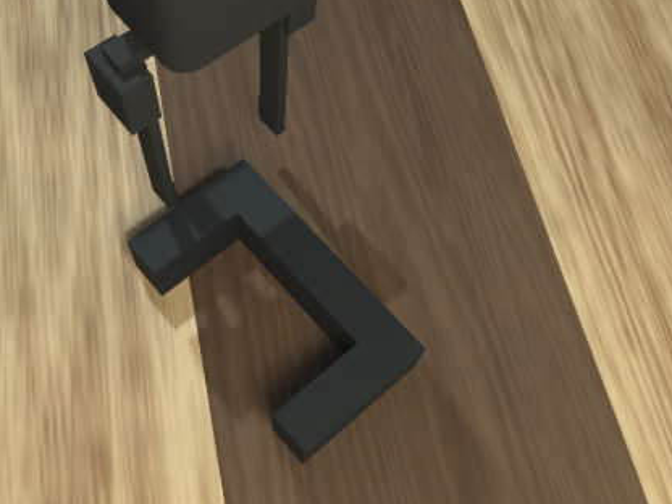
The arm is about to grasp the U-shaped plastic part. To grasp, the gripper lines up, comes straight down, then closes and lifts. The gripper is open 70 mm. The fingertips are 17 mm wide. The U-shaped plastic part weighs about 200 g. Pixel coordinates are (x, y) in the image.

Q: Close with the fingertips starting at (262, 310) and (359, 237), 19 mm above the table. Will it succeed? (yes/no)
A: yes
